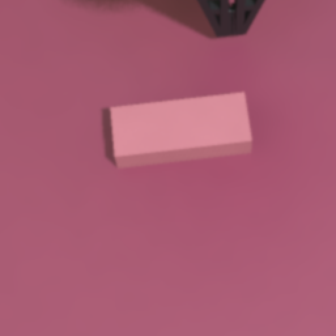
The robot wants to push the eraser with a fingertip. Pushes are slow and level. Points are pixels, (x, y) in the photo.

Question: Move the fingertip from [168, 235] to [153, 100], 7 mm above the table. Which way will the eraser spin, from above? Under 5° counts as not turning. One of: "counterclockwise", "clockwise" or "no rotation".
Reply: clockwise

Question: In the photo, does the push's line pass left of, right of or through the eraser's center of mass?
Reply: Left of it

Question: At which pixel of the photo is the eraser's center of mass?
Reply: [181, 130]
